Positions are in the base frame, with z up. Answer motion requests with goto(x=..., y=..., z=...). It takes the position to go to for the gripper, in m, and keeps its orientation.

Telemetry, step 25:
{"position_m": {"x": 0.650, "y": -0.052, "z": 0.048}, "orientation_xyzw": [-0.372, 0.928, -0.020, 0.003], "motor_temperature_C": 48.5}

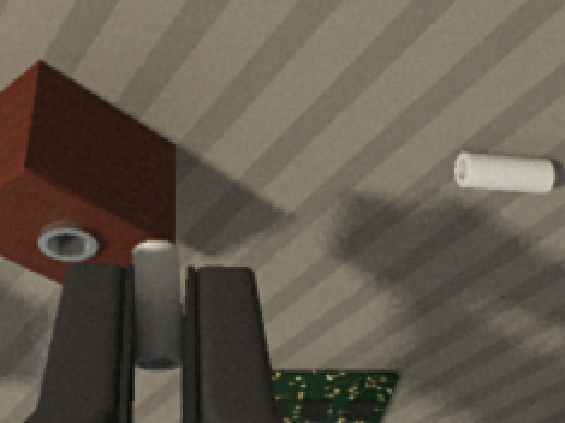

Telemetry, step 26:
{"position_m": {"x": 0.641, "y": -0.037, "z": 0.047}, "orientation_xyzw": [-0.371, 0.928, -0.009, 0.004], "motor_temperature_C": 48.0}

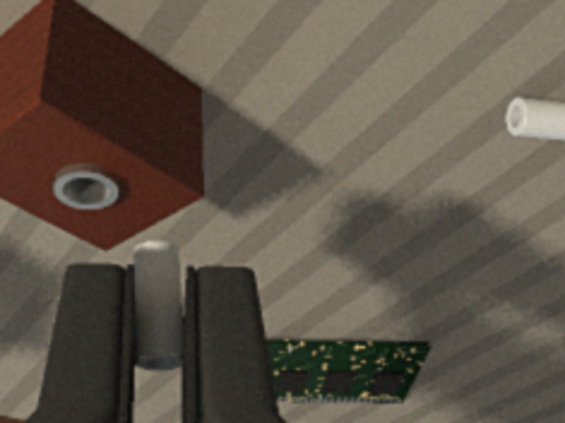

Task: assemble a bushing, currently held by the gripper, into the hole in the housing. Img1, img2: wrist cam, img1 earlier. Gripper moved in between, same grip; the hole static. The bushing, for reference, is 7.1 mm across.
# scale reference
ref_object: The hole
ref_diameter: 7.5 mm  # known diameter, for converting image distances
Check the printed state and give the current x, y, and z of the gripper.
{"x": 0.641, "y": -0.037, "z": 0.047}
